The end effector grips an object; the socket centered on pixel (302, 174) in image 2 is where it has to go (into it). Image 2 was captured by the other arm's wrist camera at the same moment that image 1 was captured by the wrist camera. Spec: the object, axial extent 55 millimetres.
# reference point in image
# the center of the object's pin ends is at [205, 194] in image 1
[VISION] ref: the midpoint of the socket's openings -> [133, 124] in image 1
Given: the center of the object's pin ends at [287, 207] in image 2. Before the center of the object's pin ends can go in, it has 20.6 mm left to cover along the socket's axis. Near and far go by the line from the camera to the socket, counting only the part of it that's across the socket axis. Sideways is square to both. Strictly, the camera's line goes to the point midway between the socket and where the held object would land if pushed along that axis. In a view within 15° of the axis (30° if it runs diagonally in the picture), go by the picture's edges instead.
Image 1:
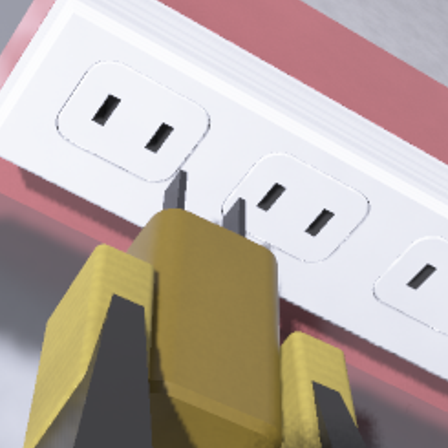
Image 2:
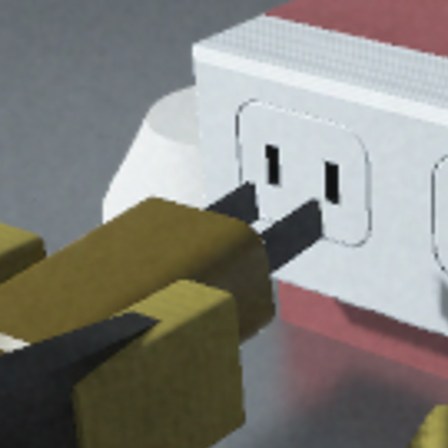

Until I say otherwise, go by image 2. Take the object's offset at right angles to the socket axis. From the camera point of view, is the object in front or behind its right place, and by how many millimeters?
In front, 15 mm
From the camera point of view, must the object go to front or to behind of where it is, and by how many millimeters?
To behind, 15 mm
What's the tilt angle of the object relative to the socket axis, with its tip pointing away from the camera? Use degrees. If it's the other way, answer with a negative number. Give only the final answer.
-2
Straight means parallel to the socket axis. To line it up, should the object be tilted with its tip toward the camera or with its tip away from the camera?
Tilt it 2° with its tip away from the camera.
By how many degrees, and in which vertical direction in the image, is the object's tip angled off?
3° up
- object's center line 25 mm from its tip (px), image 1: [199, 290]
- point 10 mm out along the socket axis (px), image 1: [129, 151]
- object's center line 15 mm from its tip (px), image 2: [220, 252]
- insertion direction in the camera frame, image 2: [0.52, -0.33, 0.79]
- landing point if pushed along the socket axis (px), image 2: [368, 159]
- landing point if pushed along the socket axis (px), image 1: [206, 133]
